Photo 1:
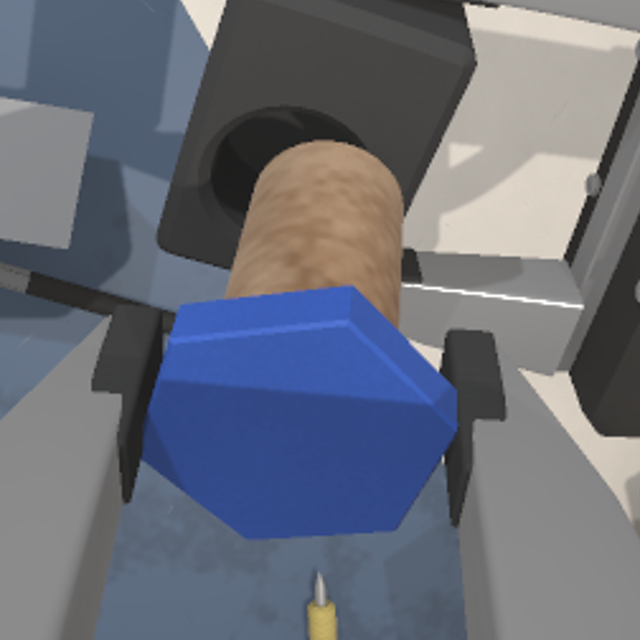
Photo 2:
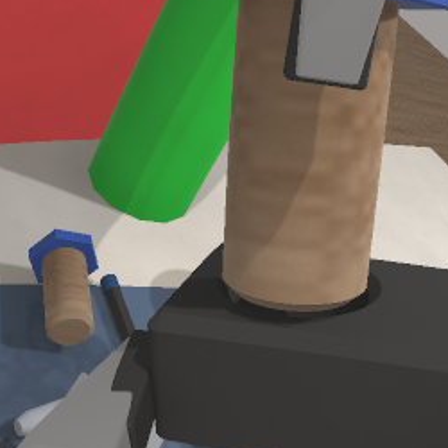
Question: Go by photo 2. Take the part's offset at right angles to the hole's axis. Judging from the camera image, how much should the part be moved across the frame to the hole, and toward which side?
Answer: 1.0 mm toward the right
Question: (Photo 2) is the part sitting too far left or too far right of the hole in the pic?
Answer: too far left
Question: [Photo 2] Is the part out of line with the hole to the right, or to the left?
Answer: left
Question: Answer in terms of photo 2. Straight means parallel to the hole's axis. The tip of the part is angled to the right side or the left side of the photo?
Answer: It is angled to the left side.
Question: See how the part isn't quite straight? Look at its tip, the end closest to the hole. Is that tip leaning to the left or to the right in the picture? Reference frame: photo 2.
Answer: Left
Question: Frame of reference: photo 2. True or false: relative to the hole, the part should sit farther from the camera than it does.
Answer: True
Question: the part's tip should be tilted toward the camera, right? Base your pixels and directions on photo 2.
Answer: no
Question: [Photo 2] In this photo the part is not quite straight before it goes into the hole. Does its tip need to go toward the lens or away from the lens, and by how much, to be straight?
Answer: Away from the lens, 3°
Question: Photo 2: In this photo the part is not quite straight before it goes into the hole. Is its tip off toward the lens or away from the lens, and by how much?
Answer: Toward the lens, 3°
